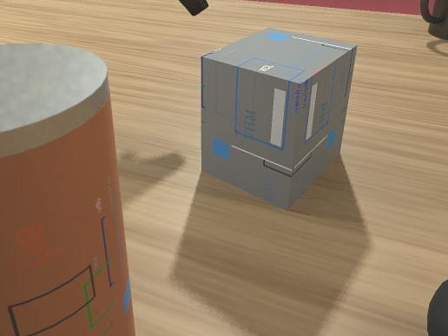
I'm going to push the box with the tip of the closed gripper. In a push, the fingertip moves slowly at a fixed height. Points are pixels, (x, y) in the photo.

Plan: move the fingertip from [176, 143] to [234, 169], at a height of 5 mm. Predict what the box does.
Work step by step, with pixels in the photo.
In the photo, it goes mostly right.
The center of mass is at [277, 109]. Projected to the push's height, it's at [273, 155].
The push's line passes below the center of mass.
Pushing right, below the center of mass, turns it counterclockwise.
Answer: It slides, and turns counterclockwise by about 20° (seen from above).
